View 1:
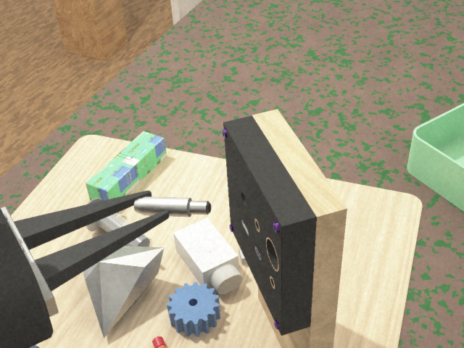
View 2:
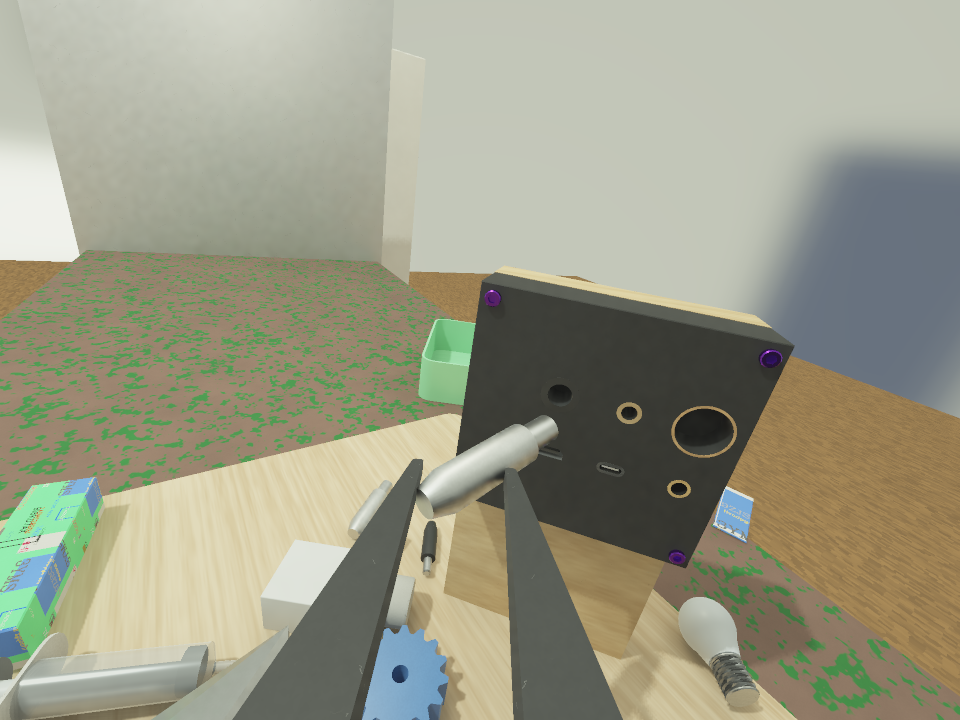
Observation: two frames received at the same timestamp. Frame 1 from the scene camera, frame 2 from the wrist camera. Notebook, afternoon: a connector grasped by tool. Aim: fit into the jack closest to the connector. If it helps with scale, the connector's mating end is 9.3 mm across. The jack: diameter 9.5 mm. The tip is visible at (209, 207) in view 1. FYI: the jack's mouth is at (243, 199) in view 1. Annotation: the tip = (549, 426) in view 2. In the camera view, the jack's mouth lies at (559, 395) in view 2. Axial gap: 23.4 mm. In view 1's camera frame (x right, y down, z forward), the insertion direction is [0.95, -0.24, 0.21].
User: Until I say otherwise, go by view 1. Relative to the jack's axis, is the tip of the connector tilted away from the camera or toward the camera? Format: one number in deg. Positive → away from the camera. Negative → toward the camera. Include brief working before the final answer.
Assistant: If it were straight, the connector would be seen about 81° from end-on
It's seen about 107° from end-on
Its rear end leans 107 - 81 = 26° away from the camera, so its tip points toward the camera
So: -26

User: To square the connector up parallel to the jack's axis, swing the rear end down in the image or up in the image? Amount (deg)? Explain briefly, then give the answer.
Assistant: Tip at (209, 207)
50 mm back along its center line: (140, 206)
If it were straight, that would be at (135, 227)
The difference has a component of 20.1 px up in the image
At about 1.5 px/mm, that's 20.1 / 1.5 = 13.4 mm
Its rear end leans asin(13.4 / 50) = 16° that way, so its tip points down in the image
So: Down, 16 degrees

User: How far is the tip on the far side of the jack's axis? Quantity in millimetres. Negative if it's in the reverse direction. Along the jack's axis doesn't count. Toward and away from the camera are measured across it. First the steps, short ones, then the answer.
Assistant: View 1: tip at (209, 207), jack at (243, 199)
View 2: tip at (549, 426), jack at (559, 395)
Let g be the gap along the axis, d the offset away from view 1's camera, and s the offset downward in view 1
s ≈ 0.0 mm
In view 1 it looks 23.1 mm out along the axis: 0.98 g + 0.22 d = 23.1
In view 2 it looks -1.1 mm across the axis (right is positive): -0.74 d + 0.68 s = -1.1
Solving: g = 23.2 mm, d = 1.5 mm
So: 1.5

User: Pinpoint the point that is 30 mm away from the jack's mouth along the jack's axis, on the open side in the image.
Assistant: (200, 210)

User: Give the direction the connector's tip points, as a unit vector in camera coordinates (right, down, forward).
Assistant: [0.97, 0.01, -0.26]

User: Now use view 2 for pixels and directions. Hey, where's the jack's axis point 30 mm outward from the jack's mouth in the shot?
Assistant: (551, 434)

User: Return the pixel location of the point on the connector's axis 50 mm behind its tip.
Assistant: (431, 499)

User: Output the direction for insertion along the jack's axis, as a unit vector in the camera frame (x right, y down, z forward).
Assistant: [0.27, -0.35, 0.90]

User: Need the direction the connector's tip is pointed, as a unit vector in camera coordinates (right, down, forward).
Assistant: [0.73, -0.28, 0.63]

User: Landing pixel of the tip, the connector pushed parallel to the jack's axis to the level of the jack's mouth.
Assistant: (556, 396)

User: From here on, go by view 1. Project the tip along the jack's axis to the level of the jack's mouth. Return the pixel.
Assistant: (243, 199)
